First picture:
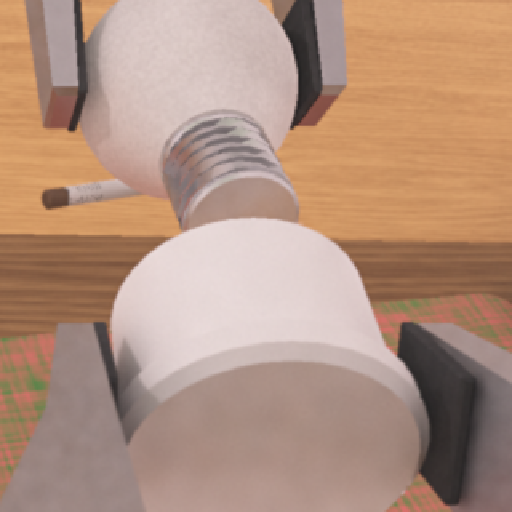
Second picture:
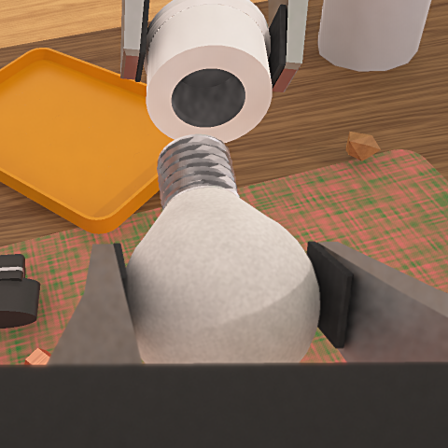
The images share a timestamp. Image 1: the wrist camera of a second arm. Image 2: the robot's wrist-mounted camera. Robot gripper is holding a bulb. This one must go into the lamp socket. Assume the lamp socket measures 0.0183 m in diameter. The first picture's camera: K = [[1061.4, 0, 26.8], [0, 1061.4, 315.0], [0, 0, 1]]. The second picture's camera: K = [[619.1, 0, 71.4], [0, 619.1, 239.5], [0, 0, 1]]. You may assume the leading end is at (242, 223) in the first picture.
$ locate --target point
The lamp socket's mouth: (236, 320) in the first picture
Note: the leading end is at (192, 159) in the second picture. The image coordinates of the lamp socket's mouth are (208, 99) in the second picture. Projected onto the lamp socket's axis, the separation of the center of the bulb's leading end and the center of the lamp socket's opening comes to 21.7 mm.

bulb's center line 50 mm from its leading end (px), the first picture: (170, 59)
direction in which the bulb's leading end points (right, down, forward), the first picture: [0.10, 0.64, -0.76]
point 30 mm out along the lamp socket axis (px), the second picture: (212, 184)
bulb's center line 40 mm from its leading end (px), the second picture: (217, 306)
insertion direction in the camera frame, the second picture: [0.10, -0.77, 0.63]
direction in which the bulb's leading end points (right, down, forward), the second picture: [0.00, -0.78, 0.63]
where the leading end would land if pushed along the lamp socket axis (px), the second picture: (191, 100)
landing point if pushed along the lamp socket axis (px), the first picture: (268, 325)

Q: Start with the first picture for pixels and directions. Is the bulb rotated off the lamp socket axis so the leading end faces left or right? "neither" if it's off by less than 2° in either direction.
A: right

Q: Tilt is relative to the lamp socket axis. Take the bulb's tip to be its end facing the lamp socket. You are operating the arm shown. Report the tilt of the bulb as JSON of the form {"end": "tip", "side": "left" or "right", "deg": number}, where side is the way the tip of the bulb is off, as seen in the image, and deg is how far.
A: {"end": "tip", "side": "right", "deg": 6}

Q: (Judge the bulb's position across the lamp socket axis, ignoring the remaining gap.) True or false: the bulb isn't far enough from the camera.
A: False

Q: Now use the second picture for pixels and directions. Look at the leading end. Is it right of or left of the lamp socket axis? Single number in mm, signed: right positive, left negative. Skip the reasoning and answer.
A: -4

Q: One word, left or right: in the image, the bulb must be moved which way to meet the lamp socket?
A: right
